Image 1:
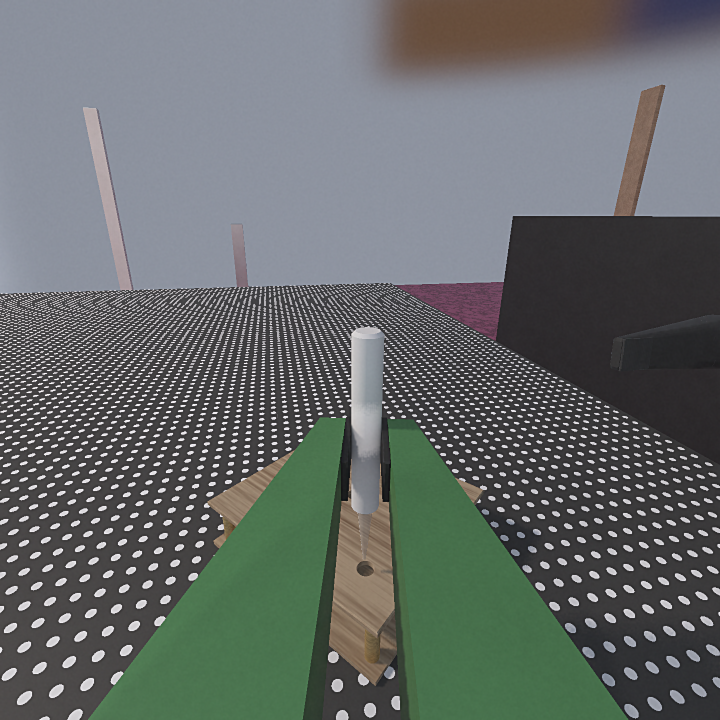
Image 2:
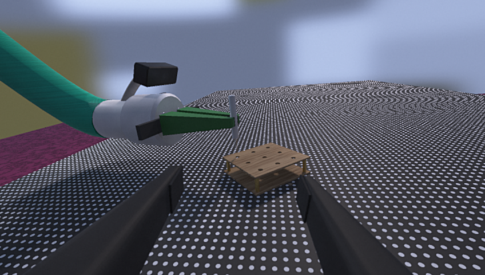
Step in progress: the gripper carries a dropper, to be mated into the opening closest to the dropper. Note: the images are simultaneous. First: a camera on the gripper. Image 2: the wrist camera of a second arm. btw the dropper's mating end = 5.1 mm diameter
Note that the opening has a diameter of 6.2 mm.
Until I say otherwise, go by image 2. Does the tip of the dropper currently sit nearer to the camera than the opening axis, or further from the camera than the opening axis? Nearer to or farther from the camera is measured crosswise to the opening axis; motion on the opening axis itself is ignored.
Further

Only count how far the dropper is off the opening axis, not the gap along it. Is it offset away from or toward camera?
Away

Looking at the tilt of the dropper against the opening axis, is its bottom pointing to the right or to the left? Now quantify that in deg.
0 degrees

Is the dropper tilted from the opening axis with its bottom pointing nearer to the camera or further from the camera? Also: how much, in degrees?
0 degrees
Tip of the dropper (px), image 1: (364, 558)
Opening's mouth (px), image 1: (365, 568)
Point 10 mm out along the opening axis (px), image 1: (365, 545)
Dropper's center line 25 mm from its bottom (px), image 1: (365, 497)
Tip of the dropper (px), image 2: (236, 153)
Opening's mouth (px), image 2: (237, 156)
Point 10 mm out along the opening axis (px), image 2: (236, 150)
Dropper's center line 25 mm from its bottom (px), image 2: (235, 135)
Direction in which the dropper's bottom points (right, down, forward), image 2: [0.08, 0.95, 0.30]
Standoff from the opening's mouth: 5 mm
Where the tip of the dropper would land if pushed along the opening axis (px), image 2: (237, 156)
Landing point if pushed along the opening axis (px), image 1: (363, 570)

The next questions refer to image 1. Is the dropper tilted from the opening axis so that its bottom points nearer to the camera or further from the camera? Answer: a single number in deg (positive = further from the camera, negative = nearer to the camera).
0
